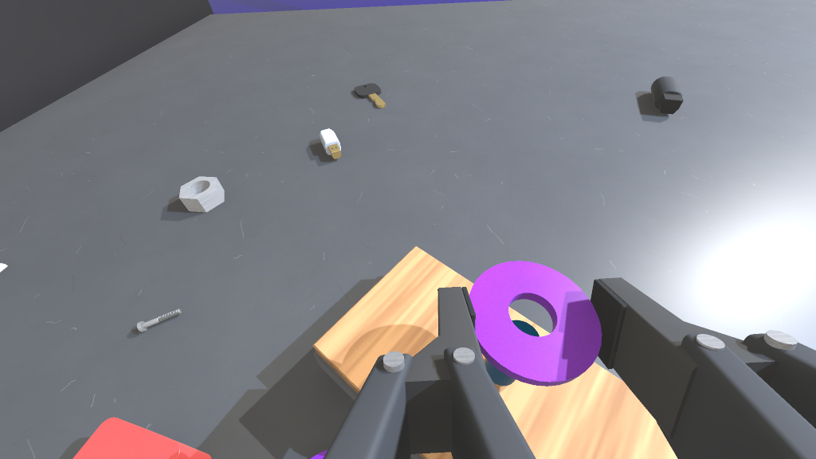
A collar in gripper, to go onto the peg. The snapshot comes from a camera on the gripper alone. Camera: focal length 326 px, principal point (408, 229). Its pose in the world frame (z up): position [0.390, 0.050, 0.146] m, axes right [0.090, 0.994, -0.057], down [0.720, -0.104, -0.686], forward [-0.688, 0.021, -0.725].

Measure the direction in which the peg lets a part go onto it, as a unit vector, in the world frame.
[-0.05, -0.05, -1.00]
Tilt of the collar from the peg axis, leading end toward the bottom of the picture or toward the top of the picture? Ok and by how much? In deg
0 degrees
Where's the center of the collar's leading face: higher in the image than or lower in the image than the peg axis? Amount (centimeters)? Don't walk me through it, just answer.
0.26 cm higher
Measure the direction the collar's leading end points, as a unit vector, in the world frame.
[-0.05, -0.05, -1.00]
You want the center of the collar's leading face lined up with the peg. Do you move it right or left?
Left
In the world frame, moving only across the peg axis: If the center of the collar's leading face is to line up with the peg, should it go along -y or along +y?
-y
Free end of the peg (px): (520, 338)
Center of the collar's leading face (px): (528, 319)
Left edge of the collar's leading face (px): (466, 319)
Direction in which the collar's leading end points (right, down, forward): [0.00, 0.66, 0.76]
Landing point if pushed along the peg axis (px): (521, 330)
